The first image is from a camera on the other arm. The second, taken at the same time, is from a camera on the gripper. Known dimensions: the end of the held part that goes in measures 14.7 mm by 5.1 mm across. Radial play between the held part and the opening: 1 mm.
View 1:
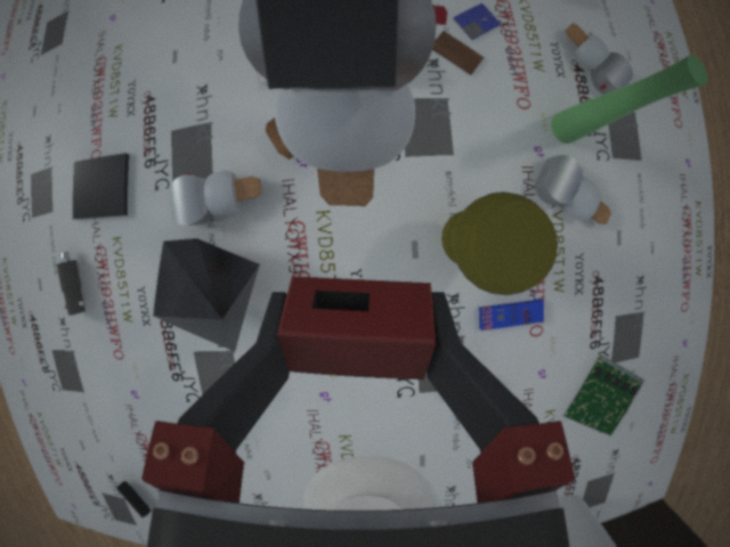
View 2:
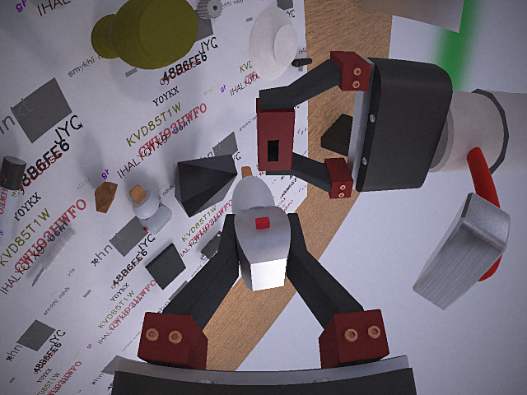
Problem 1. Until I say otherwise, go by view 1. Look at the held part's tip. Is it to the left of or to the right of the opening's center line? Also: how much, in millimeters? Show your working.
Leading end at (347, 201), opening at (341, 300)
Gap along the axis ≈ 23.2 mm
Pushed straight in, it lands at (349, 258)
Its miss has a component of 9.7 px to the right
Scale that way ≈ 3.19 px/mm
Offset = 9.7 / 3.19 = 3.0 mm
Answer: right, 3.0 mm
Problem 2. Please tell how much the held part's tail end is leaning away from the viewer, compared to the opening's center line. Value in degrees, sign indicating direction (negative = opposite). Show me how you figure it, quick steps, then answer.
If it were straight, the held part would be seen about 54° from end-on
It's seen about 46° from end-on
Its tail end leans 54 - 46 = 8° toward the viewer, so its leading end points away from the viewer
Answer: -8
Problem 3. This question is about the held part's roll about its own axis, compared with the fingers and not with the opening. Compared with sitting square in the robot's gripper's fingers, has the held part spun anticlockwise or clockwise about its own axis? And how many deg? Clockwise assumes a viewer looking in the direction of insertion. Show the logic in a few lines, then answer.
Across its leading end, its midline runs from (329, 201) to (365, 202)
Square in the fingers, that would run from (329, 201) to (365, 202)
So it's rolled about 0°
Answer: 0 degrees
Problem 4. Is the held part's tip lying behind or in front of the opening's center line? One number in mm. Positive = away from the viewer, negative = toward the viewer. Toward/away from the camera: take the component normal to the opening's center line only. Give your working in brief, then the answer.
View 1: leading end at (347, 201), opening at (341, 300)
View 2: leading end at (245, 173), opening at (273, 151)
Let g be the gap along the axis, d the offset away from view 1's camera, and s the offset to the right in view 1
s ≈ 3.0 mm
In view 1 it looks 28.2 mm out along the axis: 0.63 g + 0.78 d - 0.02 s = 28.2
In view 2 it looks -17.5 mm across the axis (right is positive): -1.0 d + 0.01 s = -17.5
Solving: g = 23.2 mm, d = 17.5 mm
Answer: 17.5
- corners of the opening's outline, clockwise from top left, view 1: (315, 290), (370, 292), (368, 311), (311, 308)
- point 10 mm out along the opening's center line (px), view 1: (339, 278)
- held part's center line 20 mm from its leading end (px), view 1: (345, 144)
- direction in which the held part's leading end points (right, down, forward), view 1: [0.01, 0.57, 0.82]
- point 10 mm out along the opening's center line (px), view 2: (274, 160)
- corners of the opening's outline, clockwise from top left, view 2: (267, 140), (279, 140), (278, 161), (267, 161)
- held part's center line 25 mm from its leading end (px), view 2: (252, 203)
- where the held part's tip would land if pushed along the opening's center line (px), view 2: (245, 150)
